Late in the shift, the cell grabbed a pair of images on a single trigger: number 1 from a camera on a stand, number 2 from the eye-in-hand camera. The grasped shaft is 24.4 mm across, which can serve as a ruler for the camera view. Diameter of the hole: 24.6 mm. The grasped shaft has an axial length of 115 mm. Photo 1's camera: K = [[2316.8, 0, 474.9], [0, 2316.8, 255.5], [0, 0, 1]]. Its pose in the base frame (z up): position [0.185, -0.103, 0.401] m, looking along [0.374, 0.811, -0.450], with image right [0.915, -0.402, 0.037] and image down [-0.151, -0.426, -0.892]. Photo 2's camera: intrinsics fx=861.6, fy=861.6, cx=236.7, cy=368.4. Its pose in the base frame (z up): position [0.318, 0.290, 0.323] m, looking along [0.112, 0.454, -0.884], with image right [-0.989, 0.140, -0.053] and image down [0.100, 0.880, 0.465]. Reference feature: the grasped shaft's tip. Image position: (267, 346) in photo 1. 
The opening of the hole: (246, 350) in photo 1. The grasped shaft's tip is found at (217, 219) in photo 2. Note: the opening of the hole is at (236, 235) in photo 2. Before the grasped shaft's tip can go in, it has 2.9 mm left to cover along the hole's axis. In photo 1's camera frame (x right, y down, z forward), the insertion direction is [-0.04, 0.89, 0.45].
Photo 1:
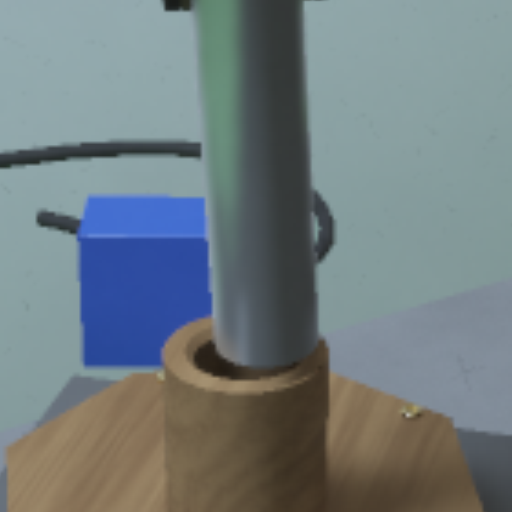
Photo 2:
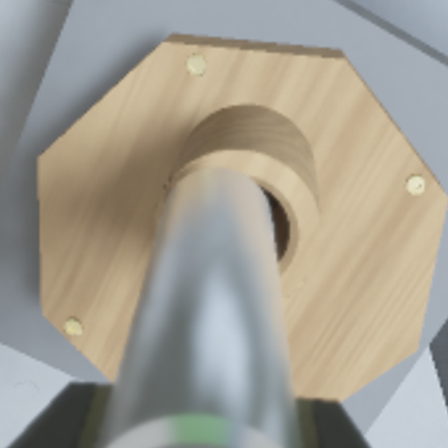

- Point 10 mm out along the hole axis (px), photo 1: (245, 312)
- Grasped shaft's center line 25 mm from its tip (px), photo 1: (262, 253)
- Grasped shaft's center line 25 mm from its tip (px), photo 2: (214, 254)
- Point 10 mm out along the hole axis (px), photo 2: (234, 250)
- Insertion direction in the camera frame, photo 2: [0.05, -0.46, 0.88]
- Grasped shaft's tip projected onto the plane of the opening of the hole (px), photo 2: (218, 215)
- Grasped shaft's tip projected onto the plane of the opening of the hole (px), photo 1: (267, 357)
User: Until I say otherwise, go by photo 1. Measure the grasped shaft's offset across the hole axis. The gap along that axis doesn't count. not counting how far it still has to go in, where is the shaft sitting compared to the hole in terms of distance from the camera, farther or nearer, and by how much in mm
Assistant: nearer, 3.8 mm
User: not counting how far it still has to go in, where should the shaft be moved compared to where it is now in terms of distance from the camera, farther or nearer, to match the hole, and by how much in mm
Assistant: farther, 3.8 mm
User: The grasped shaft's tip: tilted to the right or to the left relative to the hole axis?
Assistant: Right
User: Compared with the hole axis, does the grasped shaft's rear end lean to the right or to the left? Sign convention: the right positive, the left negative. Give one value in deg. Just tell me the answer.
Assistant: -2.7
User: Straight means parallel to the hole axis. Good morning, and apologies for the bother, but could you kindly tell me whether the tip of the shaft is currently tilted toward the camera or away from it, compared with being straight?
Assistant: Away
